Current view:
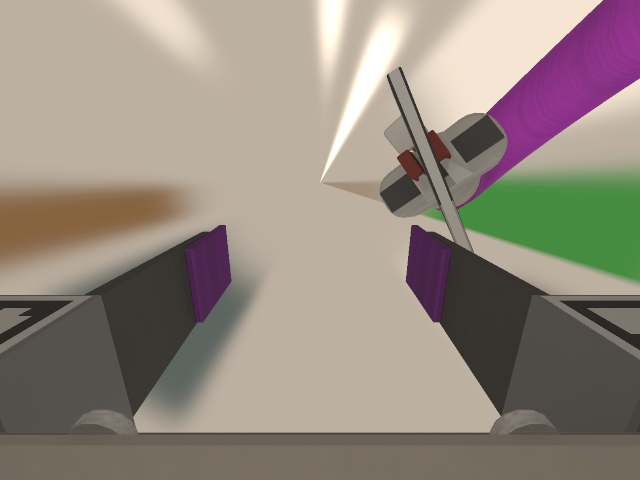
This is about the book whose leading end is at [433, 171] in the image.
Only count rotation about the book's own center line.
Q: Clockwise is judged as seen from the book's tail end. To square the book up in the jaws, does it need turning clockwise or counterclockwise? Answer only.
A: Clockwise
